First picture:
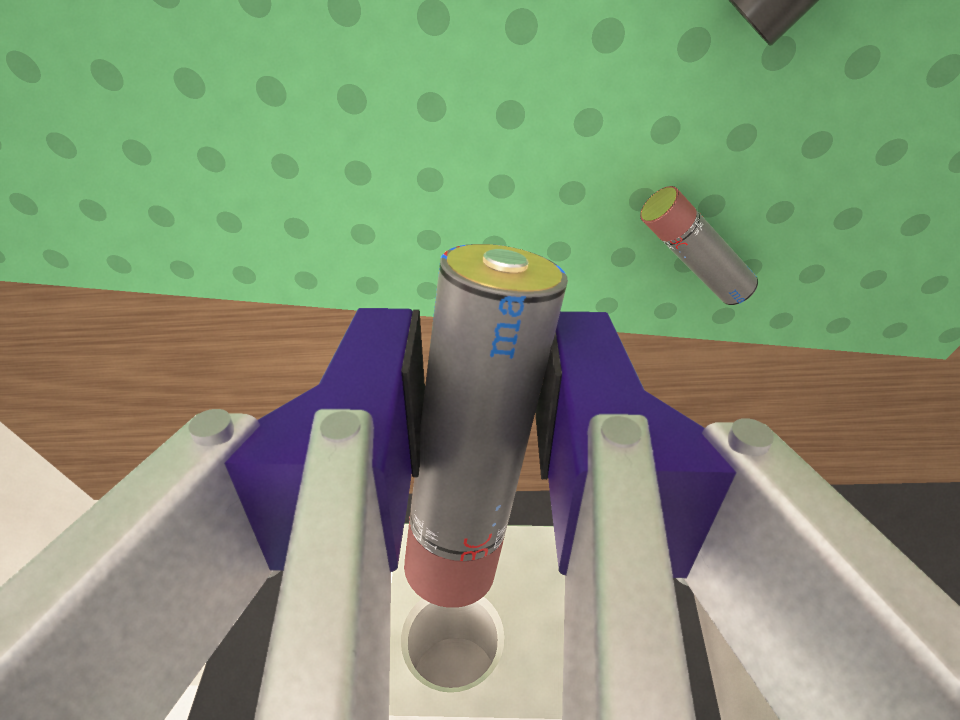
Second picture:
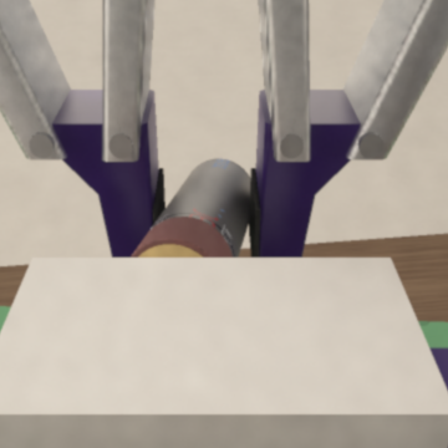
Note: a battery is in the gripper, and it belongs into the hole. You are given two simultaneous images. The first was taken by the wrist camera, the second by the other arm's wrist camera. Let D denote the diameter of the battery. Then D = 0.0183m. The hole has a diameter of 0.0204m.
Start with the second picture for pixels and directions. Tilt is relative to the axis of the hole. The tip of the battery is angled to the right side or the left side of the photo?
It is angled to the left side.

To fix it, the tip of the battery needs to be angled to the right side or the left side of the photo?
It needs to be angled to the right side.

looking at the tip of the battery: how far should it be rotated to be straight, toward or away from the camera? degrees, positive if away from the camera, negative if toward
+7°

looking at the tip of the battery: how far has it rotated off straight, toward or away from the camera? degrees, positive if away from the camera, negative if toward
-7°

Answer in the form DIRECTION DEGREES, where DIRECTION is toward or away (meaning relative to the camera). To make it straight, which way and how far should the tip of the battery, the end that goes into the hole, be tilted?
away 7

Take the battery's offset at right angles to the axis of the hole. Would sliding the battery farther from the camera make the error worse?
Yes

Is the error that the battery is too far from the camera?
Yes
